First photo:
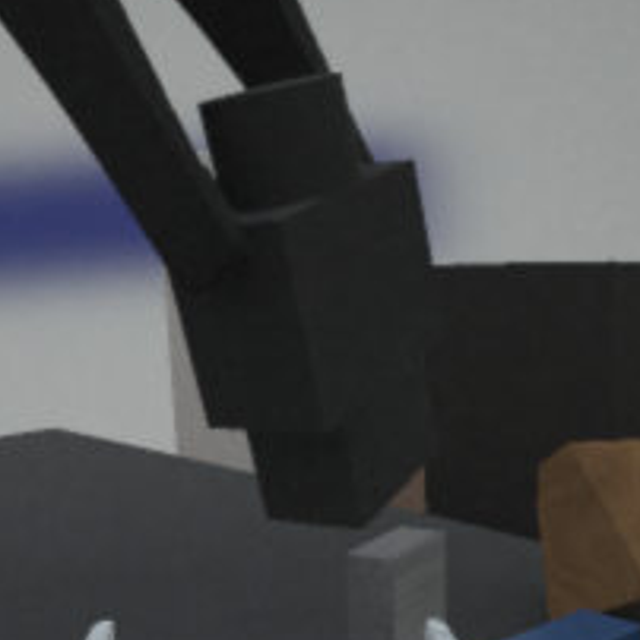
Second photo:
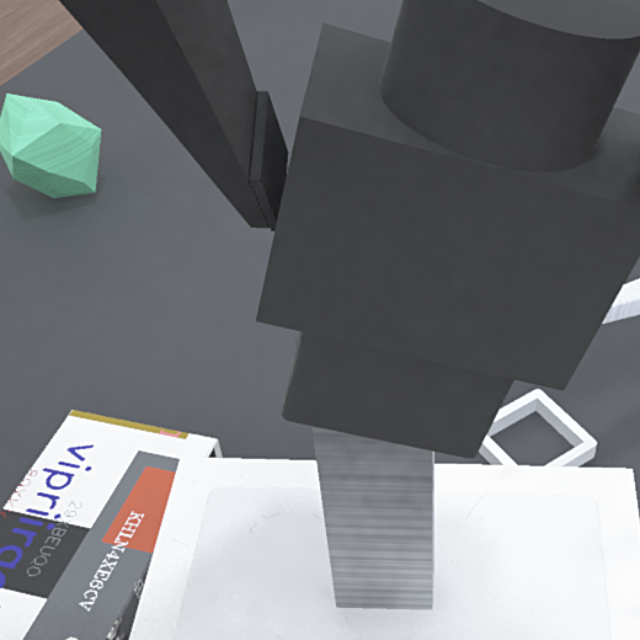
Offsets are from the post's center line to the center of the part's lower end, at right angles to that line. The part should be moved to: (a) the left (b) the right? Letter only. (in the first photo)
b
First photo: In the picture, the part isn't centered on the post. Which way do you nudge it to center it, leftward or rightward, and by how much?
Rightward, 8.1 mm
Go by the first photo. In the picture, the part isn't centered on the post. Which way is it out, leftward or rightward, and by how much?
Leftward, 8.1 mm
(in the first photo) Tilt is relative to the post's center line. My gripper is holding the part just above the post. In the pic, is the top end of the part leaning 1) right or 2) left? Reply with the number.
2
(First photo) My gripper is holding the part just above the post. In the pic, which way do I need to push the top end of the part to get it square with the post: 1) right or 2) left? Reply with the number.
1
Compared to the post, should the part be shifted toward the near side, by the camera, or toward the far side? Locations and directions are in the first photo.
Toward the near side, 1.0 mm.
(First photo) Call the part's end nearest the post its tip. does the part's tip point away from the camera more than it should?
yes
